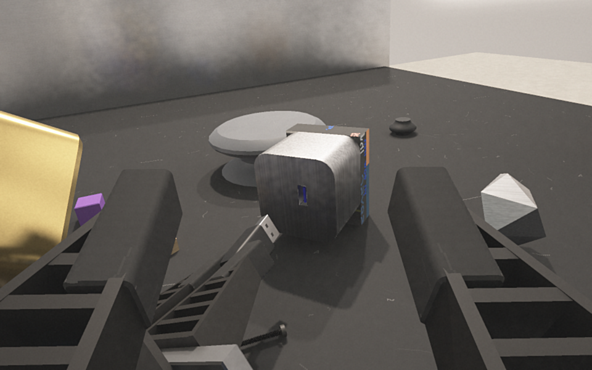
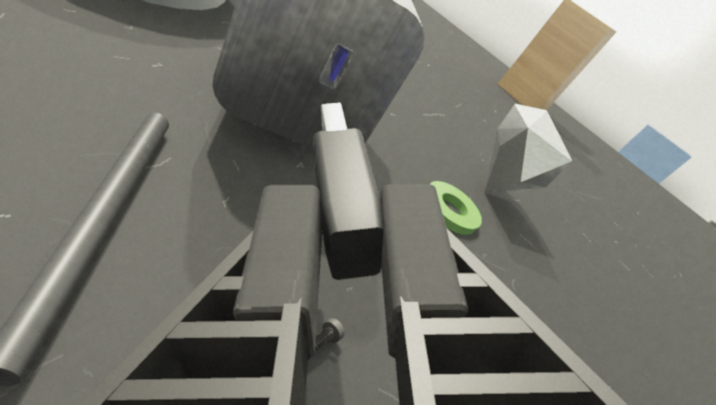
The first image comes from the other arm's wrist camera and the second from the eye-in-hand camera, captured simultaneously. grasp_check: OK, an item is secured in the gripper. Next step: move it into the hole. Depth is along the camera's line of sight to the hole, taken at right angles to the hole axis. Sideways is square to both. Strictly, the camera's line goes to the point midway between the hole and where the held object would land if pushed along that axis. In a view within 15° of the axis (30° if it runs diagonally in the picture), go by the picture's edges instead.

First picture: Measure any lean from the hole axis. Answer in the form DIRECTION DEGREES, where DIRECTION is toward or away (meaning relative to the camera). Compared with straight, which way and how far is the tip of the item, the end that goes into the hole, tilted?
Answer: away 6

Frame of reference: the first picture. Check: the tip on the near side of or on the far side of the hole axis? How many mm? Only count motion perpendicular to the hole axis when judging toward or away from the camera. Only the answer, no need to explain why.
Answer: far side, 0.2 mm

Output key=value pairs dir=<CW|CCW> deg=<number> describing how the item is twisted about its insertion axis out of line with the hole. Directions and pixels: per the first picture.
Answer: dir=CCW deg=27

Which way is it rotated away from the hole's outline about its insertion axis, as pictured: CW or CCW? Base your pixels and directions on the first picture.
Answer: CCW
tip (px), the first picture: (270, 225)
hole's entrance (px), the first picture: (302, 195)
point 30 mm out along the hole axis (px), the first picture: (276, 220)
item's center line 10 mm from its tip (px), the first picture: (262, 236)
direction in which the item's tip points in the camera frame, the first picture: [0.34, -0.42, 0.84]
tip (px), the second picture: (331, 126)
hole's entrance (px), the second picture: (335, 66)
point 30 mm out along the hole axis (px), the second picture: (333, 116)
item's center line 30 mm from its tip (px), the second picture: (349, 217)
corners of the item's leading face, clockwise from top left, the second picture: (320, 104), (340, 102), (341, 145), (323, 147)
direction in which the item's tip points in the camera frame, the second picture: [-0.15, -0.69, 0.71]
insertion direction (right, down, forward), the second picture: [-0.02, -0.65, 0.76]
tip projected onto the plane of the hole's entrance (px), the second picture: (335, 66)
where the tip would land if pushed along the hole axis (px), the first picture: (302, 195)

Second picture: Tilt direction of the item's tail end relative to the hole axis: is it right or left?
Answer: right
